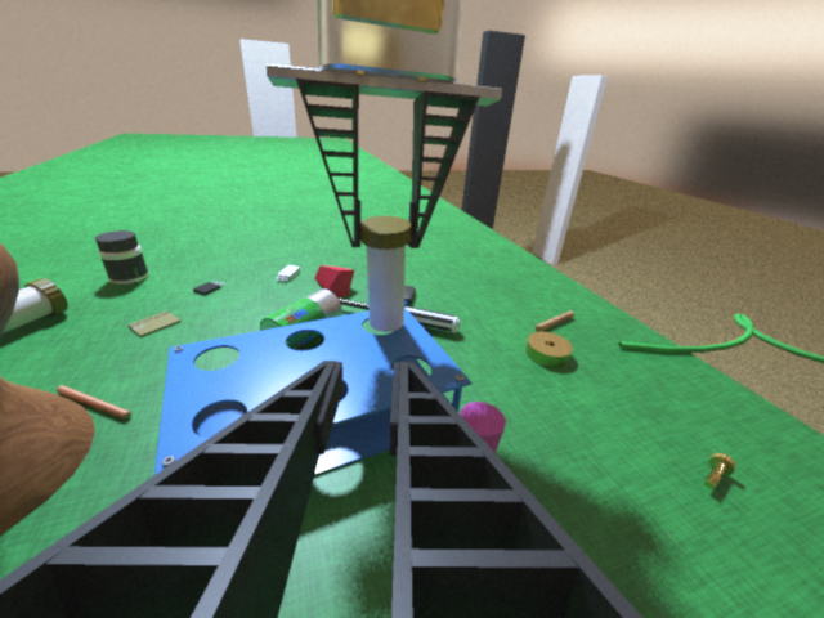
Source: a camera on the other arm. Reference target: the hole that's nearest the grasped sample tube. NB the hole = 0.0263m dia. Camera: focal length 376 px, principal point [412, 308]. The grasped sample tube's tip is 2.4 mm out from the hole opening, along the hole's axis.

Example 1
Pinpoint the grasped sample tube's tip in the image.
[386, 322]

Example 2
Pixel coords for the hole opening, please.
[379, 324]

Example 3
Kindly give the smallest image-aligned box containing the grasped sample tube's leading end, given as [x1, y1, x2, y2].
[370, 314, 402, 331]

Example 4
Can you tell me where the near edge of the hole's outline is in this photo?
[379, 334]

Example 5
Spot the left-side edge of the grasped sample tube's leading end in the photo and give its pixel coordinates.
[370, 322]

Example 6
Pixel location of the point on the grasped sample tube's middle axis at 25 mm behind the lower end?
[386, 293]

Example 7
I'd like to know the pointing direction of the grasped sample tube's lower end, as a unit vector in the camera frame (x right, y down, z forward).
[-0.03, 0.84, 0.54]

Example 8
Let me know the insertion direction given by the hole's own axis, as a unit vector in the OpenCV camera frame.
[-0.06, 0.87, 0.50]

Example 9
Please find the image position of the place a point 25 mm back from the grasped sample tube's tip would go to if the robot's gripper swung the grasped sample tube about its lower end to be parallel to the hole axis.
[387, 292]

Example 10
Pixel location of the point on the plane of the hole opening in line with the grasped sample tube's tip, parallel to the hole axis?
[386, 325]

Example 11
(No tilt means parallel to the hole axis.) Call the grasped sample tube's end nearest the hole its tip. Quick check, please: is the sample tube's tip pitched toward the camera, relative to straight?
No

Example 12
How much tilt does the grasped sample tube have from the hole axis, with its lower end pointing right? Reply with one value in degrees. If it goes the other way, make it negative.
2

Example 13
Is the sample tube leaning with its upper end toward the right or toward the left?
Its upper end is leaning toward the left.
